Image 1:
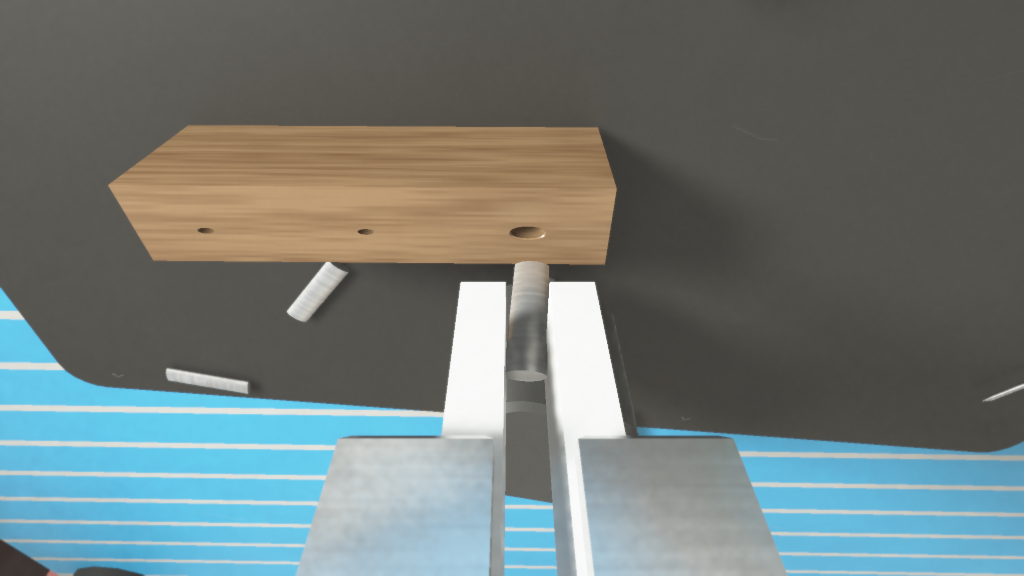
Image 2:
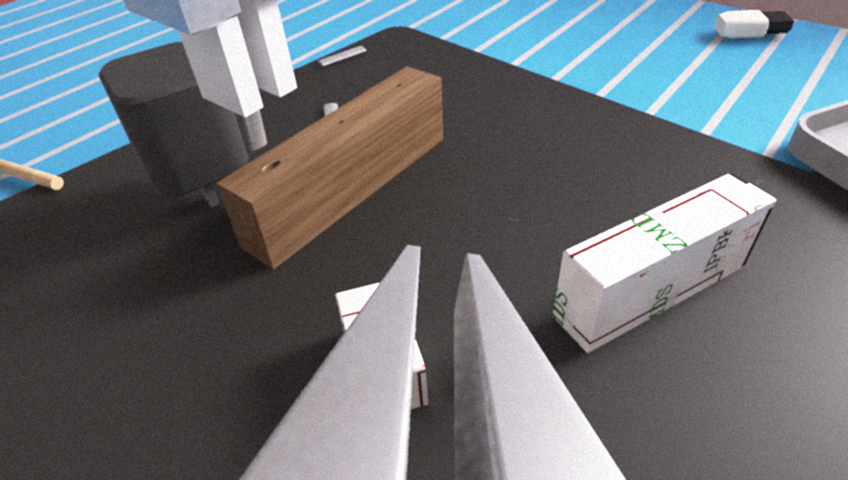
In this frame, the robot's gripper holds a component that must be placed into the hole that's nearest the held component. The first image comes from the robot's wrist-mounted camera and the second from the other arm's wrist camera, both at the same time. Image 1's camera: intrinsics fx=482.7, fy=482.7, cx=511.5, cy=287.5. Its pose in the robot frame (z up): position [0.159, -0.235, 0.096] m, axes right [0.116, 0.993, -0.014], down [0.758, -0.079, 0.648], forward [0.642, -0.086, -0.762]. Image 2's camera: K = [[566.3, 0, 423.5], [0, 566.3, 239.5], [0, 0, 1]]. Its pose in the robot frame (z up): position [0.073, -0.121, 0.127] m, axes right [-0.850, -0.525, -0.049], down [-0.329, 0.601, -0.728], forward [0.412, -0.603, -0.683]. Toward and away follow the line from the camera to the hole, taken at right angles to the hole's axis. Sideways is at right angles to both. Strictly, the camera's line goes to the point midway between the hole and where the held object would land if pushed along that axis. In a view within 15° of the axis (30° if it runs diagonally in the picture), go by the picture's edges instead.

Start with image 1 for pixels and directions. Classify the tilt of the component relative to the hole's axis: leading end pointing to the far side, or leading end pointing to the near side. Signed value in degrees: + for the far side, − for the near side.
0
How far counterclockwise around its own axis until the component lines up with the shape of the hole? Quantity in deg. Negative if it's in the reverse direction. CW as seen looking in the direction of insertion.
0
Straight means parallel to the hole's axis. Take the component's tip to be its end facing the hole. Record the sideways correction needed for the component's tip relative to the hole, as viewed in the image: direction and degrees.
Left, 3°
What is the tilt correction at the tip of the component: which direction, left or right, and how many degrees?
Left, 3°
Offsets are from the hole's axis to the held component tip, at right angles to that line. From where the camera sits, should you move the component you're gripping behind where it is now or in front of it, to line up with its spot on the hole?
In front
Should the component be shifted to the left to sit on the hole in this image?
Yes
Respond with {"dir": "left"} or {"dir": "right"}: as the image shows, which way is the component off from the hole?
{"dir": "right"}
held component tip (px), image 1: (531, 266)
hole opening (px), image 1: (527, 233)
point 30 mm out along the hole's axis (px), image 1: (529, 322)
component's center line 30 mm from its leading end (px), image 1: (525, 368)
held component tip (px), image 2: (258, 146)
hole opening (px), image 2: (271, 166)
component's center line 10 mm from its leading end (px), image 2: (252, 122)
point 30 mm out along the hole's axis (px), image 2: (251, 96)
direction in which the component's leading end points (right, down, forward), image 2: [0.02, 0.76, 0.65]
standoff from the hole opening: 8.4 mm
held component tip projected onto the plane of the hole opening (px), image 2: (263, 164)
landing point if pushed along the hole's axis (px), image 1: (531, 244)
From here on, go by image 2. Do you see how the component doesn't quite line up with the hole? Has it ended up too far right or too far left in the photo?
It's ended up too far left.
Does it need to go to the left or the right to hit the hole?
right
